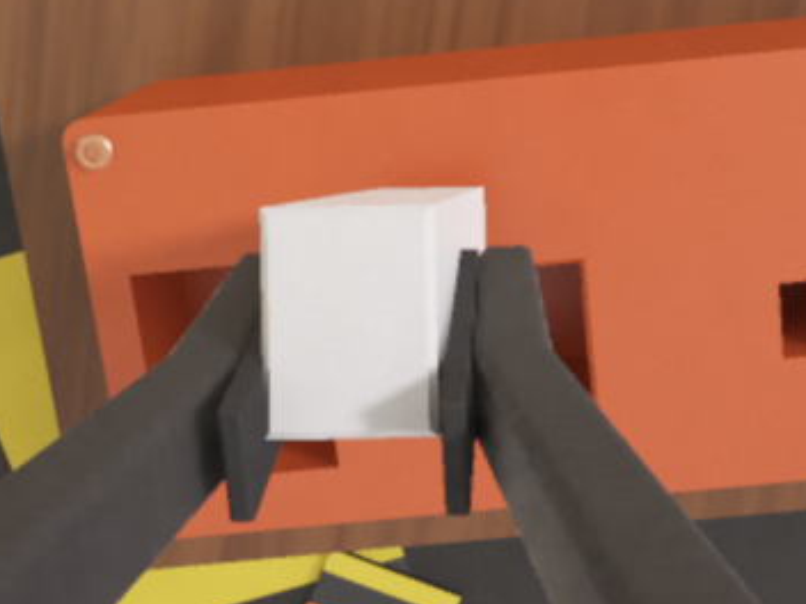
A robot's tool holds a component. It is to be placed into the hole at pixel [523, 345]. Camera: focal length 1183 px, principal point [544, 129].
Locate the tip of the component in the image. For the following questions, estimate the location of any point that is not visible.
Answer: [431, 259]
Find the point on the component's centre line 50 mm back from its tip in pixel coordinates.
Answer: [384, 295]
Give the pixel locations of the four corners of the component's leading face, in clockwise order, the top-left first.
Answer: [381, 194], [478, 192], [481, 325], [383, 327]
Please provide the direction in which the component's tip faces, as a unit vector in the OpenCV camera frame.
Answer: [0.02, 0.02, 1.00]
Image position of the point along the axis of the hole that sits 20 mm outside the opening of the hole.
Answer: [521, 393]
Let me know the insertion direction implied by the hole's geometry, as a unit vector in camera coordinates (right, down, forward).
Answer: [-0.01, -0.20, 0.98]
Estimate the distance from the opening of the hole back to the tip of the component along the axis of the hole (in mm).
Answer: 10 mm
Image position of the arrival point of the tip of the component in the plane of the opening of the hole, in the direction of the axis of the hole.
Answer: [436, 241]
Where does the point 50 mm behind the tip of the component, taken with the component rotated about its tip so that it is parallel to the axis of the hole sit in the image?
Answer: [395, 385]
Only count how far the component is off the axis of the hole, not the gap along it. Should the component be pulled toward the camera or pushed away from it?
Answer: pushed
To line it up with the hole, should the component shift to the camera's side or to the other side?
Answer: the other side
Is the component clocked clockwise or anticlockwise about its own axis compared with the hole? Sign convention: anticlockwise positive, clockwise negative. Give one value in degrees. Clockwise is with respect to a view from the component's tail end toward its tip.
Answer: -4.2
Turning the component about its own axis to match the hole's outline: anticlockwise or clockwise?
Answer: Anticlockwise
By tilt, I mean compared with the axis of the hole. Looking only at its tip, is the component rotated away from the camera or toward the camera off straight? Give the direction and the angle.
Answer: Away from the camera, 12.6°
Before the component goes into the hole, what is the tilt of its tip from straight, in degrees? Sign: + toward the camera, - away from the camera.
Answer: -12.6°
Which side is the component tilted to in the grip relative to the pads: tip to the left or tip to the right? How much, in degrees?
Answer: Right, 1.5 degrees
